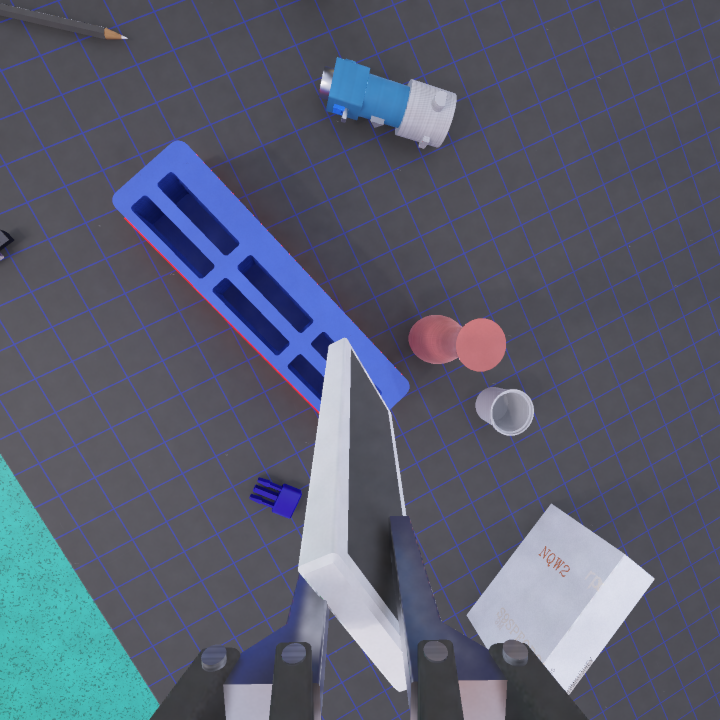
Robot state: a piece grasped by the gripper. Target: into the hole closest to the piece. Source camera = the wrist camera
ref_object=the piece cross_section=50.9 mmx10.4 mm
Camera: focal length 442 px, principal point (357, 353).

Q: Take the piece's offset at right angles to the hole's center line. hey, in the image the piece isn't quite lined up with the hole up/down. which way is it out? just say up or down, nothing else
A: down
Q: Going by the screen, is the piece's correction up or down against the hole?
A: The correction is up on the screen.
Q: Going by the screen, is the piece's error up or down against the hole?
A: The error is down on the screen.
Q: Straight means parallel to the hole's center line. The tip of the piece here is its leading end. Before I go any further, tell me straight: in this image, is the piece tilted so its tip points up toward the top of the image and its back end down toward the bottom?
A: Yes
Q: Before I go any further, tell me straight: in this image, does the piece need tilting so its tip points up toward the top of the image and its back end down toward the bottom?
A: No
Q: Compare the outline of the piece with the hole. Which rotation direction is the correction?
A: Counterclockwise
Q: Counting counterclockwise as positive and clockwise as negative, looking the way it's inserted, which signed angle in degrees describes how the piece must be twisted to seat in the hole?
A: 13°
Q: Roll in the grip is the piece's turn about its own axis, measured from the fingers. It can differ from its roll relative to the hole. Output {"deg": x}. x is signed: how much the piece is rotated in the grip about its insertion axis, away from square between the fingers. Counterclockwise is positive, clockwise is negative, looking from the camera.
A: {"deg": 28}
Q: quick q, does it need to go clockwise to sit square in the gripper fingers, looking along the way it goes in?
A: yes
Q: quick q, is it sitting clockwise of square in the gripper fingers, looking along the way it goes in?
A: no
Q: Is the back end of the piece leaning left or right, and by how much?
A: Left, 8°
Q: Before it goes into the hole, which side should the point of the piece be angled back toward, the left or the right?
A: It should be angled back toward the left.
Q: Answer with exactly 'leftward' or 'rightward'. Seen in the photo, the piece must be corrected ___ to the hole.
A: leftward
